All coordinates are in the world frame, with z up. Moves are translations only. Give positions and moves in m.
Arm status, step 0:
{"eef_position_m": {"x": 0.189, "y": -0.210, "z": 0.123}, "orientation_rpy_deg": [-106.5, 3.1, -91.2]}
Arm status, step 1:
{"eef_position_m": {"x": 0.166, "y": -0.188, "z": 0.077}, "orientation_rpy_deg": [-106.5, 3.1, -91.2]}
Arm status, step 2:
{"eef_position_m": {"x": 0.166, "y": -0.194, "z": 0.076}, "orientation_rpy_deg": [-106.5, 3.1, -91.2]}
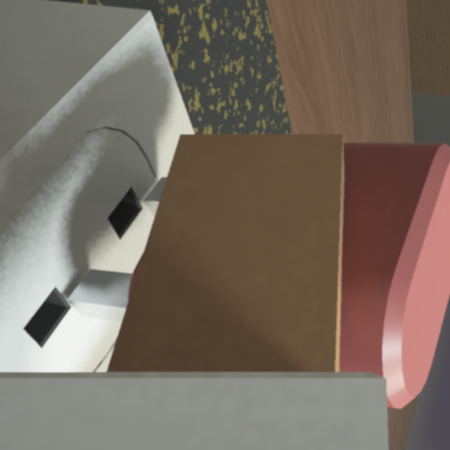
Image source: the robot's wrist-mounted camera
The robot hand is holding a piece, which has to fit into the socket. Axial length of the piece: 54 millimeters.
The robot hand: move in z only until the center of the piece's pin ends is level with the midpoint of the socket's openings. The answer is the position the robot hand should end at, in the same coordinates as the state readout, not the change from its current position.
{"x": 0.166, "y": -0.194, "z": 0.074}
